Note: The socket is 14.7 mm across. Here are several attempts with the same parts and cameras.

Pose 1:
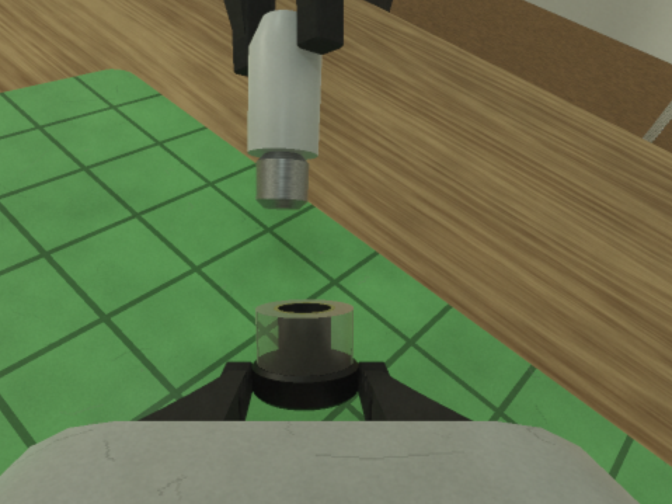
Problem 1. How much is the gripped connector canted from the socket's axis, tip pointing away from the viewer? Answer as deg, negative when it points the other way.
-2
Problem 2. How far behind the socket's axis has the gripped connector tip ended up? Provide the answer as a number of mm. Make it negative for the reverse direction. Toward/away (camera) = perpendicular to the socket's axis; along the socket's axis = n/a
+4
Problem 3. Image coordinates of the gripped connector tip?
[281, 208]
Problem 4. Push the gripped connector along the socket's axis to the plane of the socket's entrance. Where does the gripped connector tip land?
[283, 305]

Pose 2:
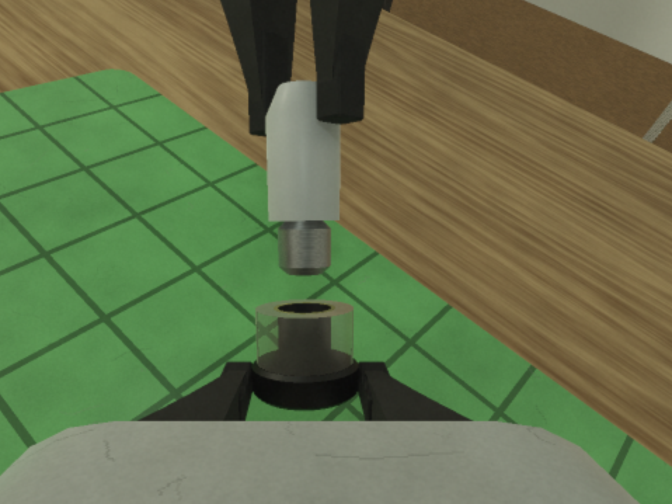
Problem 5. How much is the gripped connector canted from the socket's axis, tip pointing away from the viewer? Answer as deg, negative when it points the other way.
0
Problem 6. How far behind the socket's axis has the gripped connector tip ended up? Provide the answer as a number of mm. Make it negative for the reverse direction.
0
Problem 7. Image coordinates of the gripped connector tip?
[304, 273]
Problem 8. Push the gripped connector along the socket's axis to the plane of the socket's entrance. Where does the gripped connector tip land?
[305, 307]
